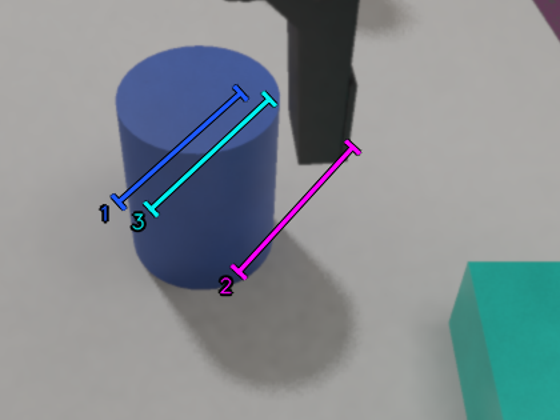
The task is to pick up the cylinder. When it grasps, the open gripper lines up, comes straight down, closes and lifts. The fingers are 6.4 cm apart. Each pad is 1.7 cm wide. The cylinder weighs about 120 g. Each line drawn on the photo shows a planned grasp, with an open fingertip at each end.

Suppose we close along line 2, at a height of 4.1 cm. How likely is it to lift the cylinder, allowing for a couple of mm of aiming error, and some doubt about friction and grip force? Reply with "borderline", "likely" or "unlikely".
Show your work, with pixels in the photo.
Open fingertips: [238, 271] and [352, 147]
Way in: clear.
Between the pads: nothing. They close 0.5 cm to the side of it.
Answer: unlikely
